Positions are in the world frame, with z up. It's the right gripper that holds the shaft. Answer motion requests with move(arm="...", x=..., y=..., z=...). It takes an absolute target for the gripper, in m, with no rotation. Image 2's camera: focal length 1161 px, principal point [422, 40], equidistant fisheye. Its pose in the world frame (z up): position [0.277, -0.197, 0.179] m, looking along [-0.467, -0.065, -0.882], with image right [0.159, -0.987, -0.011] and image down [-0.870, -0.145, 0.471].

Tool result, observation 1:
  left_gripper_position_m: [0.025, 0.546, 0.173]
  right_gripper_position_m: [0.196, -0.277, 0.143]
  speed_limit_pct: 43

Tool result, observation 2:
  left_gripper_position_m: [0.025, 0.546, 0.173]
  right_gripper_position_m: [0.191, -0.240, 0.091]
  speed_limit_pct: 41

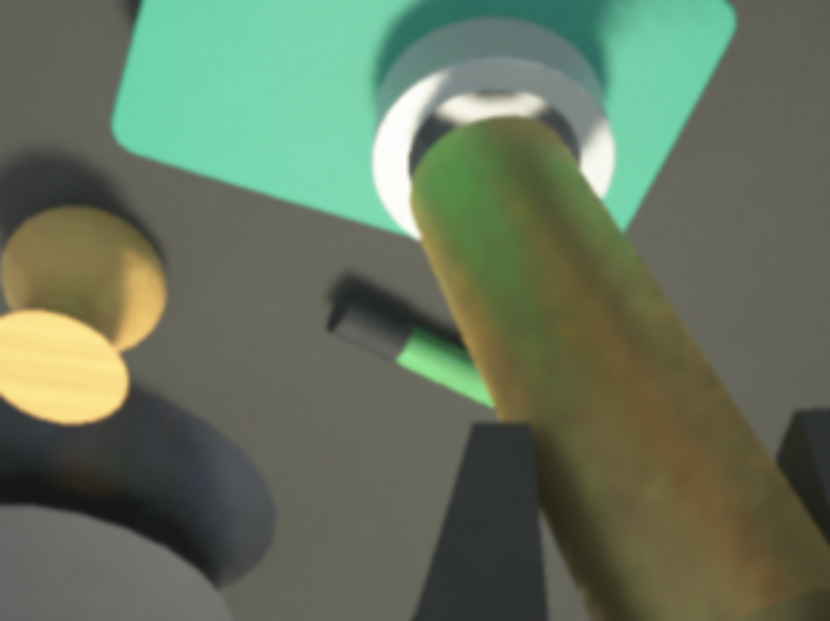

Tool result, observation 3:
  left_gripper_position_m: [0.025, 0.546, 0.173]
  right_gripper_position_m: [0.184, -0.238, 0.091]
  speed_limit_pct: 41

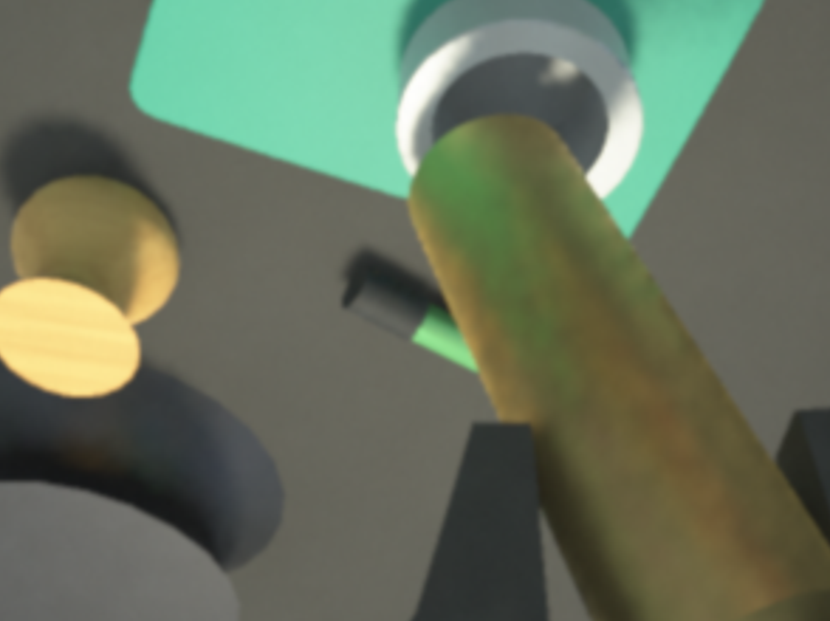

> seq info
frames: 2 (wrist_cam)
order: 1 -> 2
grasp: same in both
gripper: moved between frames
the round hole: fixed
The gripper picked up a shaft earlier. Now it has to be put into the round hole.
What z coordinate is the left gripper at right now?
0.173
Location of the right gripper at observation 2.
[0.191, -0.240, 0.091]
